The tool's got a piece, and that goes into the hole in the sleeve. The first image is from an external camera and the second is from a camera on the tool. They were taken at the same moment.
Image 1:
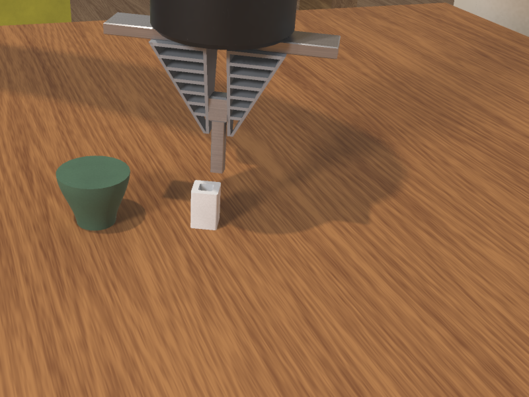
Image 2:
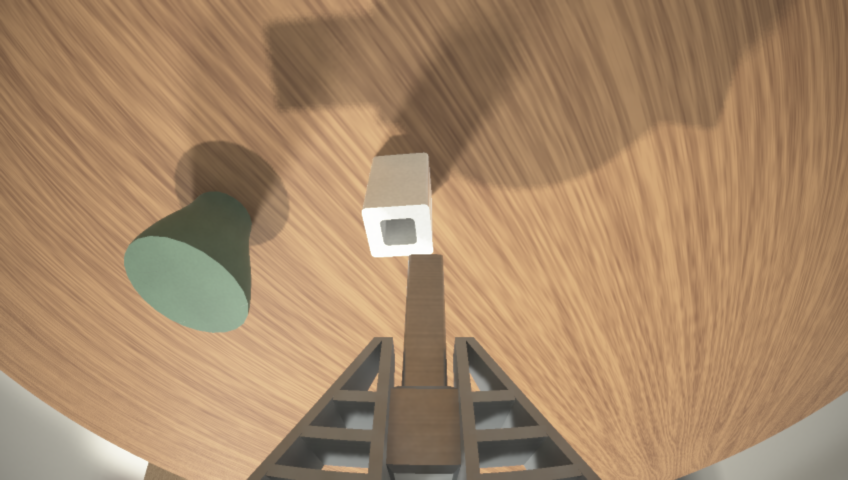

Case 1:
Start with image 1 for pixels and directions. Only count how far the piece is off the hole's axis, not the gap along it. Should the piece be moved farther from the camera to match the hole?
Yes

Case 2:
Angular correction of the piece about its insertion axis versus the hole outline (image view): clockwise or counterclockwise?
counterclockwise

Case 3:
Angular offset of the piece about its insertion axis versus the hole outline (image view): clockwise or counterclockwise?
clockwise

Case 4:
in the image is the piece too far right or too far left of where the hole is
too far right

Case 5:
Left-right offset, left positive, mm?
-6.2 mm

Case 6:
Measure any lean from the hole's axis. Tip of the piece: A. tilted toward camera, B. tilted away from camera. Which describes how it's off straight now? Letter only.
A

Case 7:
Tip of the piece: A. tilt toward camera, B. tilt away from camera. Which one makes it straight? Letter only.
B

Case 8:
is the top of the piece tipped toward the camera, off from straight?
no
